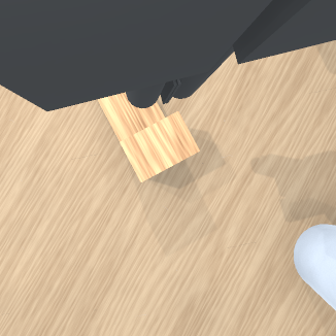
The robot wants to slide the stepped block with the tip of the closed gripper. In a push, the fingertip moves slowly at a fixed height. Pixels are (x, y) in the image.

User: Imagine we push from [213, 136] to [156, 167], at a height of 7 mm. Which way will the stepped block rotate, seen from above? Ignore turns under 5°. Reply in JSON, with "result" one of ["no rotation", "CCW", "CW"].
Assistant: {"result": "CW"}
